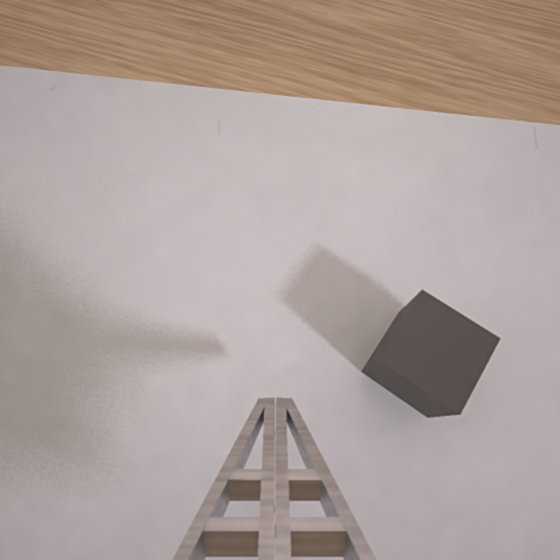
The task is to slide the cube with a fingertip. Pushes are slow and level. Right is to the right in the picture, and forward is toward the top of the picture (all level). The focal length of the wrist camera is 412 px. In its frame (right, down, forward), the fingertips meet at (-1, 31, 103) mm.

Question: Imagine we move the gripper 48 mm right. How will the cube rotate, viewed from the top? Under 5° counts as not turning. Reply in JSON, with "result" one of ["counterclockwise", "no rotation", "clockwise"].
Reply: {"result": "counterclockwise"}

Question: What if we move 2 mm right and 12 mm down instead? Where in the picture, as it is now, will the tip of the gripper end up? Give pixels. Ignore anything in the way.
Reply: (282, 406)

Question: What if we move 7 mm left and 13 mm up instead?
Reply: (244, 400)

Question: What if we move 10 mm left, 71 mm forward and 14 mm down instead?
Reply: (247, 189)
